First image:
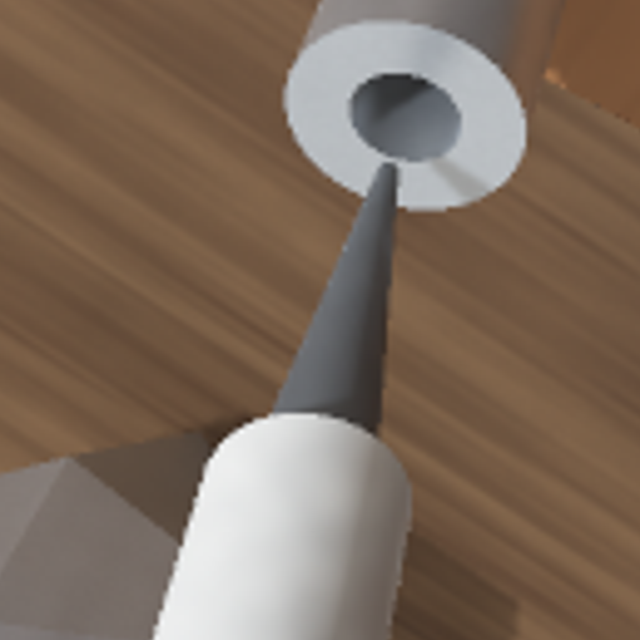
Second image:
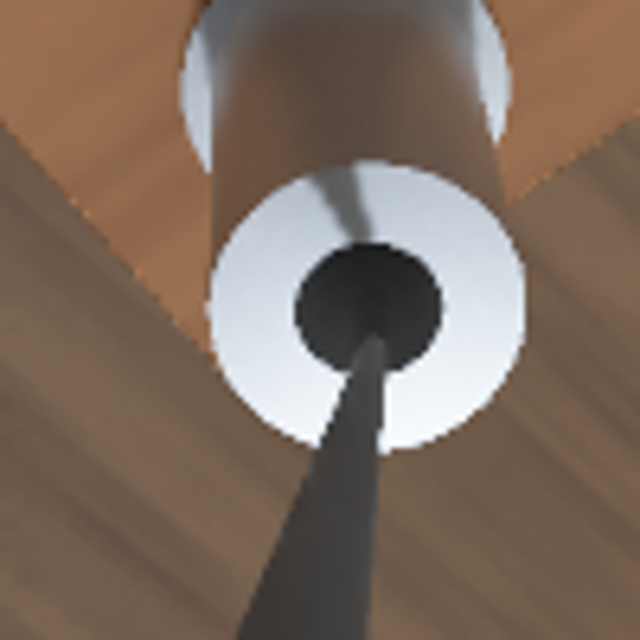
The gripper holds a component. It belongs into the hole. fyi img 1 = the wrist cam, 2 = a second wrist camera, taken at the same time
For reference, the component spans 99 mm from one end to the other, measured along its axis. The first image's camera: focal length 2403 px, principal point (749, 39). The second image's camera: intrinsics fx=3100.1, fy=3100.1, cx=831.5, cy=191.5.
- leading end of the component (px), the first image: (388, 170)
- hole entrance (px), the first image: (405, 118)
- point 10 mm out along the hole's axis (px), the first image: (374, 206)
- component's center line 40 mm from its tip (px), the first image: (299, 529)
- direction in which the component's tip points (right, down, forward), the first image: [-0.01, -0.47, 0.88]
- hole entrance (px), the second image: (369, 310)
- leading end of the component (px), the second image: (374, 348)
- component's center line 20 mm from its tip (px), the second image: (324, 554)
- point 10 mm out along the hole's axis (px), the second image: (376, 384)
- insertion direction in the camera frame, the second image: [-0.18, -0.37, 0.91]
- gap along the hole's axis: 5.8 mm
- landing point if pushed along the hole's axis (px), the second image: (370, 307)
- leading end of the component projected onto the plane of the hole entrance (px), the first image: (406, 120)

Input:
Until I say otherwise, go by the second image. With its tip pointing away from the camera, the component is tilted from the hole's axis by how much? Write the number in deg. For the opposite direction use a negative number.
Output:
-6

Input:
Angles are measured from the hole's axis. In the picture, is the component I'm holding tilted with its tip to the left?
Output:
No

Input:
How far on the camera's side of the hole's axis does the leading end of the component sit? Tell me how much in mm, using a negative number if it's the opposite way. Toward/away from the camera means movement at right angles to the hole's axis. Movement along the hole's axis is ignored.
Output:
0.2

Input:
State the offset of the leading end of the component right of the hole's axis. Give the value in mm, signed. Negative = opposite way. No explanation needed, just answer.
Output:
0.1

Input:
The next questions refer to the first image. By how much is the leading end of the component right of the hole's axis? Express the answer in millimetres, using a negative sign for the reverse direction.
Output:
0.1

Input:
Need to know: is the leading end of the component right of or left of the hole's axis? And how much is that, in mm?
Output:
right, 0.1 mm

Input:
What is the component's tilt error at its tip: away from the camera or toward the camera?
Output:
The tip is off by 11° away from the camera.
